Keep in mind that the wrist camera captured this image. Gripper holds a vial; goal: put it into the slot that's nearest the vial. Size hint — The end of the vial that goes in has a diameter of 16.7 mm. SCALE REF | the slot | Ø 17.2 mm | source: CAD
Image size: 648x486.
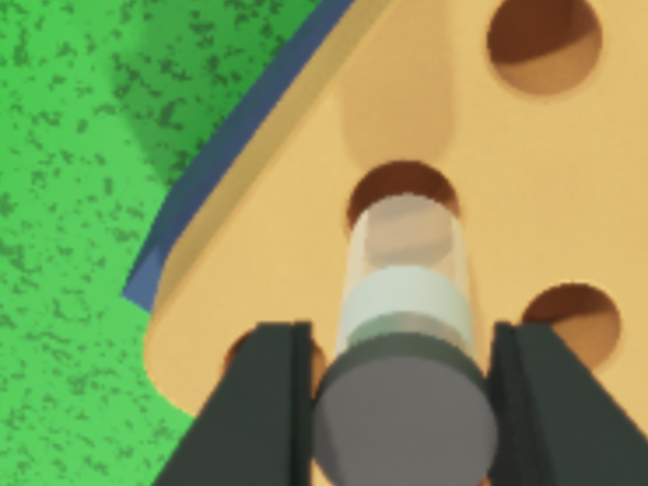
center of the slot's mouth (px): (404,215)
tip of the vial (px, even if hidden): (407,246)
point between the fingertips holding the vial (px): (400,374)
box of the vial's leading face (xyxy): [356, 197, 459, 292]
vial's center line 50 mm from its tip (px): (403,429)
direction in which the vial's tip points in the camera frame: [0.08, -0.52, 0.85]
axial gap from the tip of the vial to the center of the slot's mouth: 9.8 mm
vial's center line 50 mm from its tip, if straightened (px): (439,427)
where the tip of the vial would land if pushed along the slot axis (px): (403,221)
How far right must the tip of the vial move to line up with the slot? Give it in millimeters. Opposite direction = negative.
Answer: 0.3
